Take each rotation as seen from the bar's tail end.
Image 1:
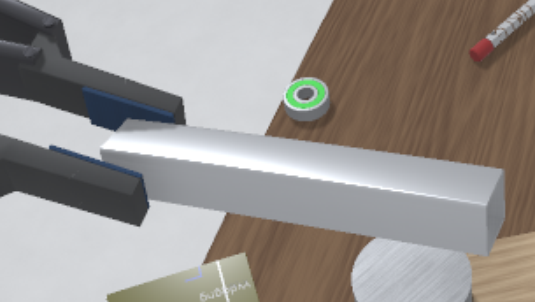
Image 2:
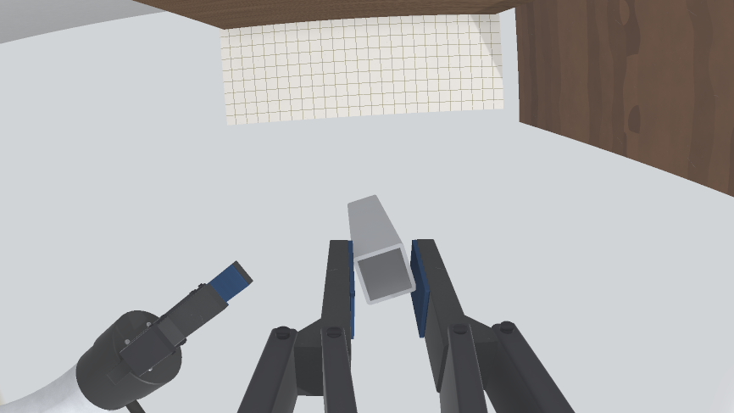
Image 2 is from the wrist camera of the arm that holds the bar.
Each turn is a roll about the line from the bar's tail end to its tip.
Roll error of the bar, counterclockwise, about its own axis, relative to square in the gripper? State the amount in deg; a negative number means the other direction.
18
